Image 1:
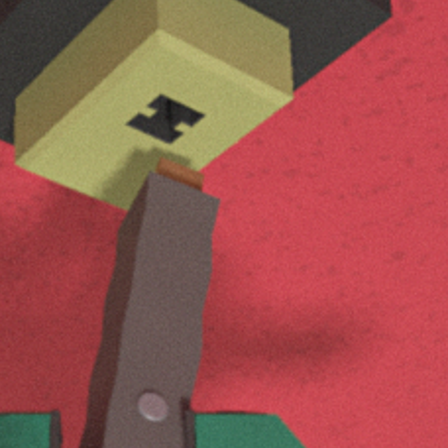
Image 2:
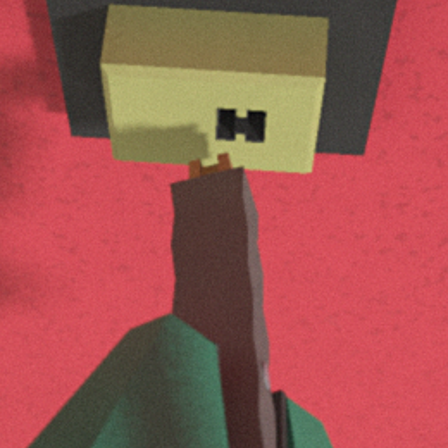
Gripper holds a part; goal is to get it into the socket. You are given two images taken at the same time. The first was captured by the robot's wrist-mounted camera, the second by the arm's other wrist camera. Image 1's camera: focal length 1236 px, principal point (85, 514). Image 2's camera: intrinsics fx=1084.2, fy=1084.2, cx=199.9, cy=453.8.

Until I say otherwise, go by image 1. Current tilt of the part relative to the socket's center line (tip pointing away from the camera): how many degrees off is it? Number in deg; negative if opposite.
15
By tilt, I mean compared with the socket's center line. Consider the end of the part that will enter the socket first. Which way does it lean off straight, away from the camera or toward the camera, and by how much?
Away from the camera, 15°
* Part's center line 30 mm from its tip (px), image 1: (138, 404)
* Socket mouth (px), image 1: (165, 119)
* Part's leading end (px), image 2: (213, 171)
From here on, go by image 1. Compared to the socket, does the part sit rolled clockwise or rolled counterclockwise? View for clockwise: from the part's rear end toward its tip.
Counterclockwise
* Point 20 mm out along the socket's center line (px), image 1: (170, 292)
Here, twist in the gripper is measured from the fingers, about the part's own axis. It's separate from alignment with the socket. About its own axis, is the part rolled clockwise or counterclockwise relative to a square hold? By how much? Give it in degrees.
Clockwise, 22°
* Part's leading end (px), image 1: (173, 181)
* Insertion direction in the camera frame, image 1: [0.00, -0.94, 0.34]
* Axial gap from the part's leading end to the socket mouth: 4.4 mm
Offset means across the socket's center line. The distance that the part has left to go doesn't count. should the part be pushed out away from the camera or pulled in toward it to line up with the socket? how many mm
pulled in toward the camera, 4.2 mm
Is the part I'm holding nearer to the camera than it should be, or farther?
It's farther than it should be.
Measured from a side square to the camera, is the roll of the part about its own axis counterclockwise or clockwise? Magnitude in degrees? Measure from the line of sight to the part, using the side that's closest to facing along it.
Clockwise, 17°
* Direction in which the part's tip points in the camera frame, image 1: [0.15, -0.82, 0.55]
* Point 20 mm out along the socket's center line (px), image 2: (227, 271)
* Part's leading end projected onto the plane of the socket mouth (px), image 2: (216, 141)
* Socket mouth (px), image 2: (240, 125)
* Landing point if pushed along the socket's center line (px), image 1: (172, 145)
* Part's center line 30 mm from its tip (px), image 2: (223, 359)
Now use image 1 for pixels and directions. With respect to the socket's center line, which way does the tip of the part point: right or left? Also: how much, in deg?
Right, 7°
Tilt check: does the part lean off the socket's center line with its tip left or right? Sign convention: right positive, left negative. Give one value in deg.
7
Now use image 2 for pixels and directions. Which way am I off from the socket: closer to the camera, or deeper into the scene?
Deeper into the scene.
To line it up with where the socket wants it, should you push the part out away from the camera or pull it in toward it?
Pull in
